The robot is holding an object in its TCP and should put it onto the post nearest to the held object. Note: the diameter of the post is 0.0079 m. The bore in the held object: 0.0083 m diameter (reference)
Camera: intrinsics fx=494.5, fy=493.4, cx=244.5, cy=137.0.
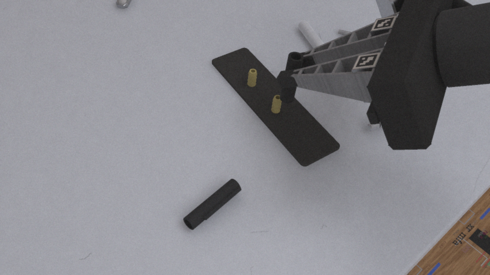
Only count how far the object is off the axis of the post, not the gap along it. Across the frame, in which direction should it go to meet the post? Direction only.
left

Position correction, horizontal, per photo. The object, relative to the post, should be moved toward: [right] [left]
Left

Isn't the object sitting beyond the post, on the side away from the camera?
No

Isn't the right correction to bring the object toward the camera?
No

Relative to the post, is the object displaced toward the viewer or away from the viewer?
Toward the viewer

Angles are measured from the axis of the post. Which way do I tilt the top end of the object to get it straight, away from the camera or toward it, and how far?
Toward the camera, 4 degrees

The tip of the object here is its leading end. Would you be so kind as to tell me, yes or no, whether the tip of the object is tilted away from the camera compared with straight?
No
